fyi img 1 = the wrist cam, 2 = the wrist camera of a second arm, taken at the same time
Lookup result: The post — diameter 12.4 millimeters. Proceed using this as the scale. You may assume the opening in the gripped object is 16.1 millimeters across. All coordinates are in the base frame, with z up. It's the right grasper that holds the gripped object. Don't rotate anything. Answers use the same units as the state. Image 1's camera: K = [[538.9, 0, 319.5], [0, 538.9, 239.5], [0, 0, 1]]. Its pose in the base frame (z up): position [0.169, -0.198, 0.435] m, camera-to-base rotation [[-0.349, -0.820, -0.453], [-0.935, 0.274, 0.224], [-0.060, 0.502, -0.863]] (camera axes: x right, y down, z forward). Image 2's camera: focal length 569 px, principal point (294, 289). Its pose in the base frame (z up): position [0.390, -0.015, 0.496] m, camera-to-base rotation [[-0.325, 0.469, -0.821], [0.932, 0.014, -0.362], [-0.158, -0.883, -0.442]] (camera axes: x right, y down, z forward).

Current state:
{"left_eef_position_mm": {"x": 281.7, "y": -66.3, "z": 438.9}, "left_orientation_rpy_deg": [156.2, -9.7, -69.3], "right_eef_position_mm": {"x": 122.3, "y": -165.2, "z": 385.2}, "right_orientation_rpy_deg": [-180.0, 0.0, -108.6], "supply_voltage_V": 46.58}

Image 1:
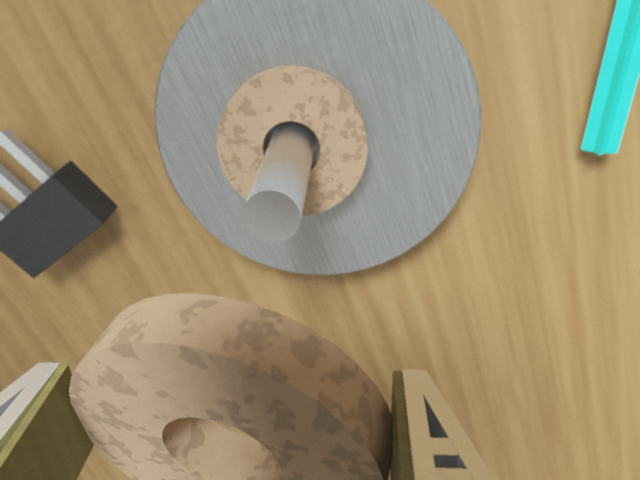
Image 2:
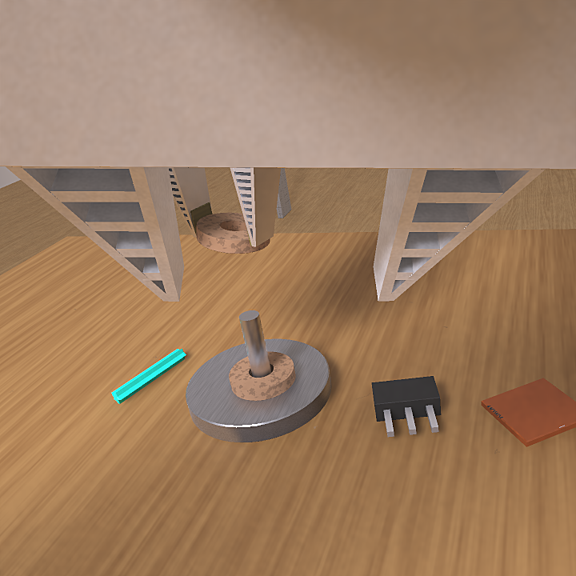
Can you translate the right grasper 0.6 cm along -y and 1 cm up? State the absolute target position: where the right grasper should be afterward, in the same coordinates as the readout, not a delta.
{"x": 122.3, "y": -171.2, "z": 395.2}
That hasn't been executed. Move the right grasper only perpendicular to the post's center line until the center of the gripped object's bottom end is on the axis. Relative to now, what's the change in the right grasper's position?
{"x": 4.3, "y": 1.3, "z": 0.0}
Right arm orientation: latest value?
[-180.0, 0.0, -108.6]
